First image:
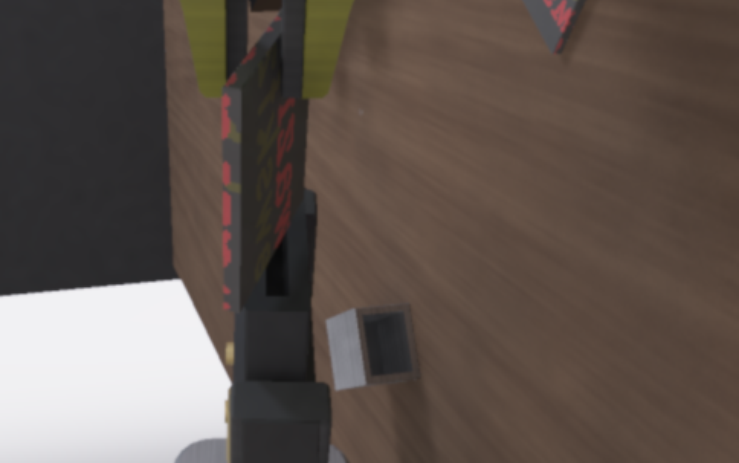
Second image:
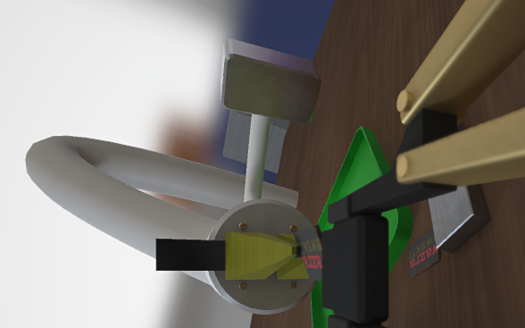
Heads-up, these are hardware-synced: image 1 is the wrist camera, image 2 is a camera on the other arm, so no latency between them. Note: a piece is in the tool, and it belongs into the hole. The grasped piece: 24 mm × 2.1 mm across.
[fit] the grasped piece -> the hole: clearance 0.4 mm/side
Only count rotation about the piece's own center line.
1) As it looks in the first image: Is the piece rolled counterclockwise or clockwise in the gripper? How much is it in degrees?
21 degrees clockwise
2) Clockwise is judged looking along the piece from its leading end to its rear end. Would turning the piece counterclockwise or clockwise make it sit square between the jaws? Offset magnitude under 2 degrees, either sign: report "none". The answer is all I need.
Clockwise
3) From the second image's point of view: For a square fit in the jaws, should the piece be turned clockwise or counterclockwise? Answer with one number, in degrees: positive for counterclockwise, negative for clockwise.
-21
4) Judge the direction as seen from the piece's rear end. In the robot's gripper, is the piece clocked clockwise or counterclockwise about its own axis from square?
Clockwise
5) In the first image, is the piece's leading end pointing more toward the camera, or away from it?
Away
